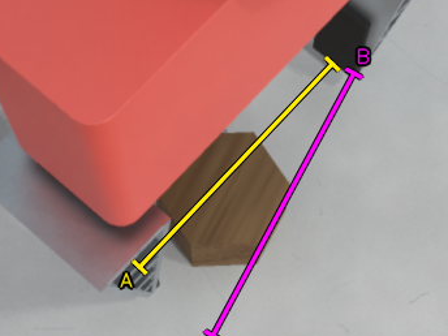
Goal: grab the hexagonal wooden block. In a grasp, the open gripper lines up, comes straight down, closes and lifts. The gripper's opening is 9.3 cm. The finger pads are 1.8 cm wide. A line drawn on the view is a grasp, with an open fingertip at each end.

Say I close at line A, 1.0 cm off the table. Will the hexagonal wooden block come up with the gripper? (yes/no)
yes
